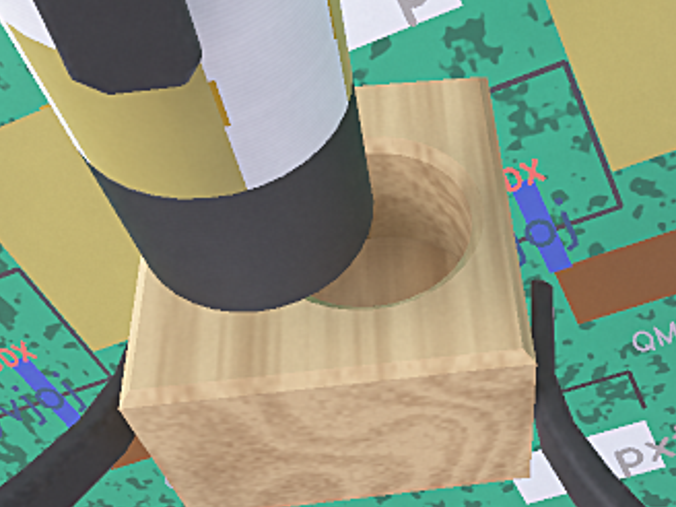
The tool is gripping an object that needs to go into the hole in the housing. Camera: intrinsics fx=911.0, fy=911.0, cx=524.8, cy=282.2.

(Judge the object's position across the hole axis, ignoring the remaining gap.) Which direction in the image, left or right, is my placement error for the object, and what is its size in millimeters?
Left, 13 mm
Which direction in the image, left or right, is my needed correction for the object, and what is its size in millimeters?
Right, 13 mm
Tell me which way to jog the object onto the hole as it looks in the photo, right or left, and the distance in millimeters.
Right, 13 millimeters
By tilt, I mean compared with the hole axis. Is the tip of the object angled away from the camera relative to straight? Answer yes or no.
yes
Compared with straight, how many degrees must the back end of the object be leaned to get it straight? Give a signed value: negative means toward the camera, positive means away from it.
+7°
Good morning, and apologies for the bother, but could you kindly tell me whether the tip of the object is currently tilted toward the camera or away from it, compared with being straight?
Away
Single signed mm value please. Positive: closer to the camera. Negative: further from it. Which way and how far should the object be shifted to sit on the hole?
-7
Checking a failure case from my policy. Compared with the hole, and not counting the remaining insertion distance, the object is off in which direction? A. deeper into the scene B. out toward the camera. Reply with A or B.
B
